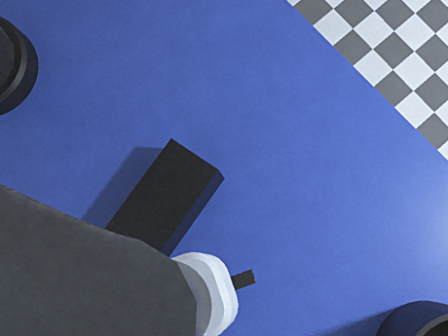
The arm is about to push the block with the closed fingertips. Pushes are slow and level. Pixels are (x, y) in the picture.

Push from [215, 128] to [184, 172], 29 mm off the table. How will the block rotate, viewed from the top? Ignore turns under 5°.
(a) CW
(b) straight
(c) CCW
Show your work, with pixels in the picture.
In the picture, it goes mostly down.
The center of mass is at [165, 204]. Projected to the push's height, it's at [161, 202].
The push's line passes through the center of mass.
Pushing down, through the center of mass, slides it with almost no turn.
Answer: b
